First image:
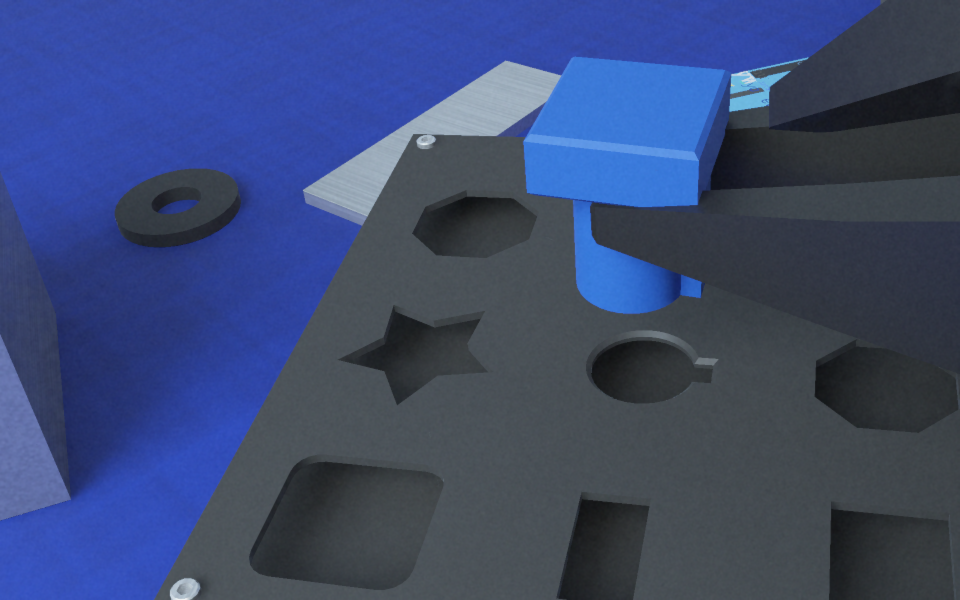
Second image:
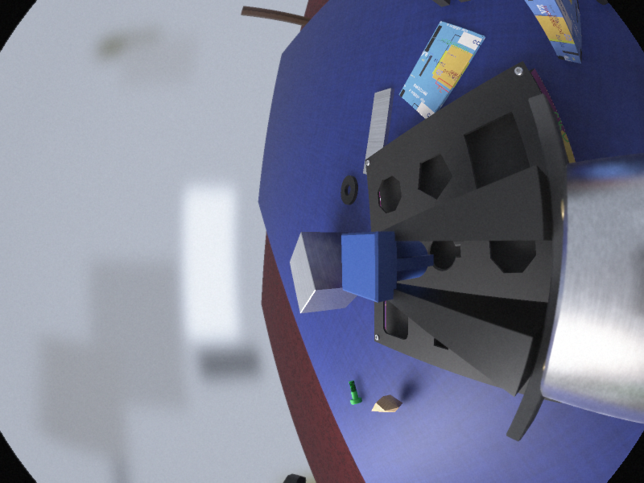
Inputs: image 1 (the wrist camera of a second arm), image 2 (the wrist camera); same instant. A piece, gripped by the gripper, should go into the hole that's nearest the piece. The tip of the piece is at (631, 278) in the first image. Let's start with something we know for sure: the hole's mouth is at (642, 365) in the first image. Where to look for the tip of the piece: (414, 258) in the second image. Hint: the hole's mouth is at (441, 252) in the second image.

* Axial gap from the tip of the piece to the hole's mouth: 24.3 mm
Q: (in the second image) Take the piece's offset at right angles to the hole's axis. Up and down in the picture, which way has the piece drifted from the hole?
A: Down
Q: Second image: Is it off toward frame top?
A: No
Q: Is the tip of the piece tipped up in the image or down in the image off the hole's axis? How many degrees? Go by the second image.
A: Up, 2°
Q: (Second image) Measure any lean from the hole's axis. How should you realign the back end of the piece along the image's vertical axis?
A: Tilt it up
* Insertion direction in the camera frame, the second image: [0.92, 0.00, 0.39]
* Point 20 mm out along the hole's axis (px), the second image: (420, 253)
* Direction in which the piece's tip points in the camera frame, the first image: [0.08, 0.78, 0.63]
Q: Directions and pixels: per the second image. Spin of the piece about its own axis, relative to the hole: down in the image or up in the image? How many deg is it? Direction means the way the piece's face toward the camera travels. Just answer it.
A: Down, 6°
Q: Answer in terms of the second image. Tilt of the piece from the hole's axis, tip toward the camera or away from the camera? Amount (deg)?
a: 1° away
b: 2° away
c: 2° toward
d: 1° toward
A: b
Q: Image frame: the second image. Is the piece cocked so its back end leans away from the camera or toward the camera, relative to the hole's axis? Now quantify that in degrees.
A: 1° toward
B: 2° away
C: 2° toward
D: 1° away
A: C
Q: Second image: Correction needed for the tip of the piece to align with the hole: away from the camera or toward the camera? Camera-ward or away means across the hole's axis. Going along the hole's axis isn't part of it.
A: Toward
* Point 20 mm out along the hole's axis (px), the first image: (640, 288)
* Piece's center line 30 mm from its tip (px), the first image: (630, 146)
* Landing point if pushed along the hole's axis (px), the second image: (440, 257)
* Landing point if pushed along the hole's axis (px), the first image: (634, 374)
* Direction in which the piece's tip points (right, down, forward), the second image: [0.91, -0.03, 0.42]
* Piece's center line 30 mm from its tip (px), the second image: (372, 263)
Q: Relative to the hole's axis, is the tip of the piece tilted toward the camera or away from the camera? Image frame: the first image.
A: Away
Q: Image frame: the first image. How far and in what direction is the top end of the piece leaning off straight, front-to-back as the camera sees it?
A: 2° toward the camera
